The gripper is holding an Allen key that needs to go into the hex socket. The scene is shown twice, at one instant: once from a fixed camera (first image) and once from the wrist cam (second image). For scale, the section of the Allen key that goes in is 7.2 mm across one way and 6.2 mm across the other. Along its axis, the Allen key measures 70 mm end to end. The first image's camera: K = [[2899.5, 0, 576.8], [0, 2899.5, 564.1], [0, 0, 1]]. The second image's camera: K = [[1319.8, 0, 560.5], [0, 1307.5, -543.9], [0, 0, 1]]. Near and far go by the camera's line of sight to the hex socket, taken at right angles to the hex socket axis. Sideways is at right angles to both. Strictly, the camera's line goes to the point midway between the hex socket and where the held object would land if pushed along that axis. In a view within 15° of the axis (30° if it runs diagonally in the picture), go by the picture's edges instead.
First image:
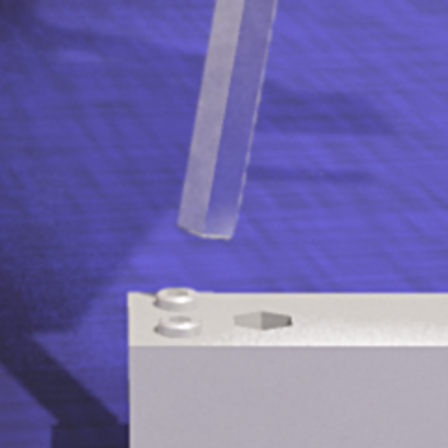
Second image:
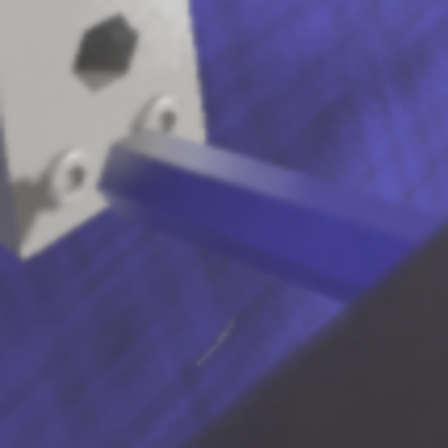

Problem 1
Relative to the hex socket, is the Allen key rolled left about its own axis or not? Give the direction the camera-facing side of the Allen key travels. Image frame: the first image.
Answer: yes
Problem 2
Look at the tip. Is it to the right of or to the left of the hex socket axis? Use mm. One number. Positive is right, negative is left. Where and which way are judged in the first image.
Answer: -6.3
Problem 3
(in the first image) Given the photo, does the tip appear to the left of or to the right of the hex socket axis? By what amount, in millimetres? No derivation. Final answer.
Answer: 6.3 mm left
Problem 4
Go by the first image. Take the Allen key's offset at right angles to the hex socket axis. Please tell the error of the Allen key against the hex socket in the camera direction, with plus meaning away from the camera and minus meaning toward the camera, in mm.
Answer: +4.0 mm
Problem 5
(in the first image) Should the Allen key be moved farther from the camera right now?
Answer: No
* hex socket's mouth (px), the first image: (263, 320)
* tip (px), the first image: (206, 230)
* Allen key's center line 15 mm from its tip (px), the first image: (229, 100)
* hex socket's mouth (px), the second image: (106, 52)
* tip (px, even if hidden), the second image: (129, 169)
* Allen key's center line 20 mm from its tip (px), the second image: (263, 216)
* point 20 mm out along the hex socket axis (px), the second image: (233, 120)
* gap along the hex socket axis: 9.2 mm
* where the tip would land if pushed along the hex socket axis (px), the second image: (74, 135)
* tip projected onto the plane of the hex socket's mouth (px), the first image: (206, 309)
